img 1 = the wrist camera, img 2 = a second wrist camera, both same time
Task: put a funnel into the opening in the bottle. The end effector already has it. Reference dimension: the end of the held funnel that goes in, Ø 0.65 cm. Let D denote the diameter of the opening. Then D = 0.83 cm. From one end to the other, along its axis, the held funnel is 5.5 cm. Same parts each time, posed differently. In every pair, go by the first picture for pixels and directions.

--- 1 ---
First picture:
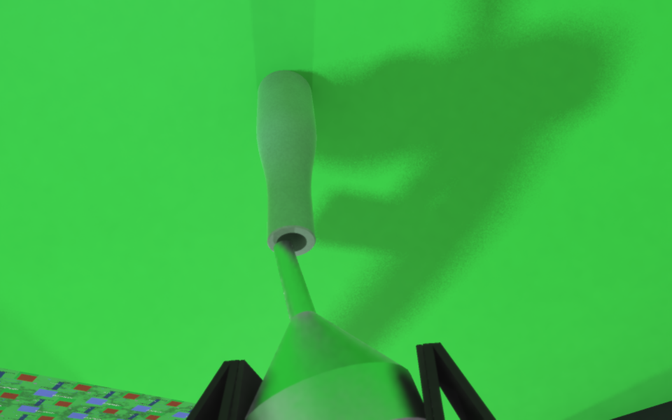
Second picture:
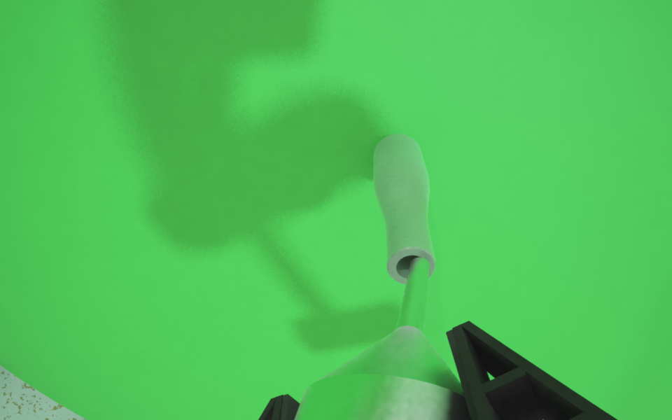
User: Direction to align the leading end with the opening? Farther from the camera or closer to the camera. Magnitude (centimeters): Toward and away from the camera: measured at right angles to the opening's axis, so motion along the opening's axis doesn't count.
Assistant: closer, 0.1 cm

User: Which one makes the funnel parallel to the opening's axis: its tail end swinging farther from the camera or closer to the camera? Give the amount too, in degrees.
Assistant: farther, 2°
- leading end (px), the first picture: [282, 247]
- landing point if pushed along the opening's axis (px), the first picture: [282, 245]
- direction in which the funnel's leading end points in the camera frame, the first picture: [-0.30, -0.68, 0.67]

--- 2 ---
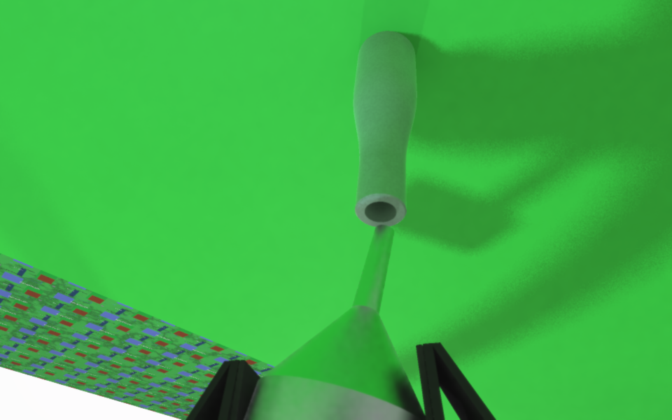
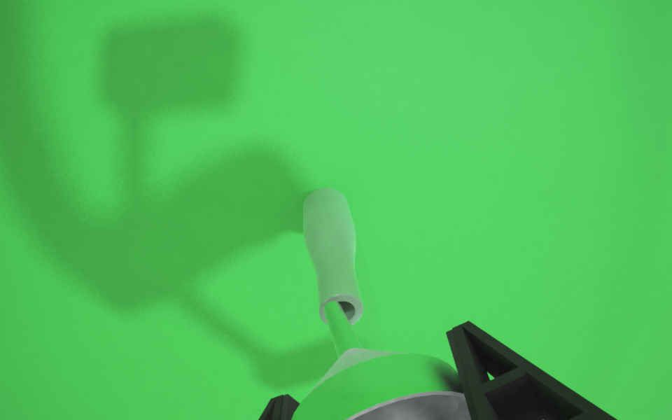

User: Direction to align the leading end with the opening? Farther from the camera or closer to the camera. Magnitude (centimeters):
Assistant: closer, 0.4 cm

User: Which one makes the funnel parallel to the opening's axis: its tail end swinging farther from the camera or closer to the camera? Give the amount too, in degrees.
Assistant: closer, 3°
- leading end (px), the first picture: [384, 230]
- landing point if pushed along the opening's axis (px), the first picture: [384, 223]
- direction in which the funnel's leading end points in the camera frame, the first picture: [0.26, -0.78, 0.57]
